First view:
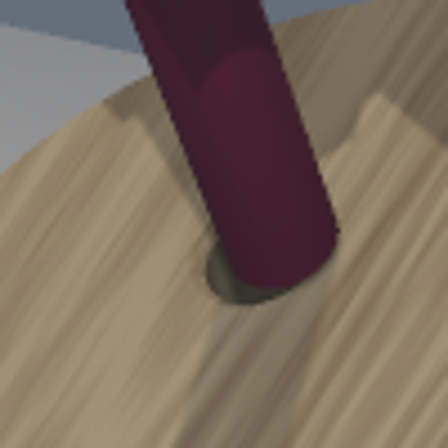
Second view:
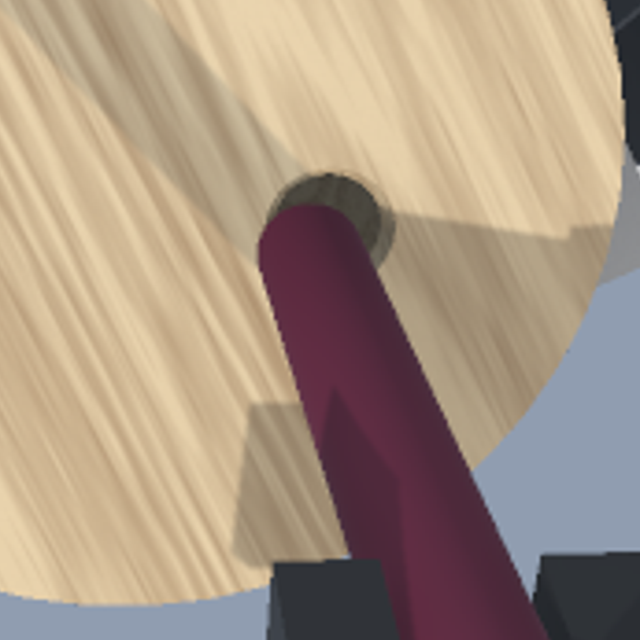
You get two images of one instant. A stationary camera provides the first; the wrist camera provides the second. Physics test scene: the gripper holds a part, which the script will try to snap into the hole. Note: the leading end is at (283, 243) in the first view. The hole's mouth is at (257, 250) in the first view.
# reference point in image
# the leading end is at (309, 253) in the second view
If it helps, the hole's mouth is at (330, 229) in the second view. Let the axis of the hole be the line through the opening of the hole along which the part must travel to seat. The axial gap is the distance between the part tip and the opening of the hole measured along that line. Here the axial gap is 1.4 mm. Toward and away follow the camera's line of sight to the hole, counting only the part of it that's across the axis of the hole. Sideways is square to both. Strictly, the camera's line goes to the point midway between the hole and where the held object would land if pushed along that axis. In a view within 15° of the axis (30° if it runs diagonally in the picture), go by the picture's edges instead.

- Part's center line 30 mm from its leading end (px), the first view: (209, 44)
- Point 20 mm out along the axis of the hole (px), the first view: (208, 123)
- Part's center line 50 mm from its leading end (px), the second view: (444, 598)
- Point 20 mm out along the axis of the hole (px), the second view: (375, 333)
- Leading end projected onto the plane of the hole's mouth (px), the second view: (307, 246)
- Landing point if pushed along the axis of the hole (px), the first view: (286, 251)
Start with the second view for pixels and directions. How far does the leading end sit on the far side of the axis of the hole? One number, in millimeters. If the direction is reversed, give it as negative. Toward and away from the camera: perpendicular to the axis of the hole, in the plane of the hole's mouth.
+1
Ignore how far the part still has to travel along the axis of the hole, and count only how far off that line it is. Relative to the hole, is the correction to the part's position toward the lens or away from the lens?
Toward the lens
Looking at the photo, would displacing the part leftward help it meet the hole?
No
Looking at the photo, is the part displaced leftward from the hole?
Yes
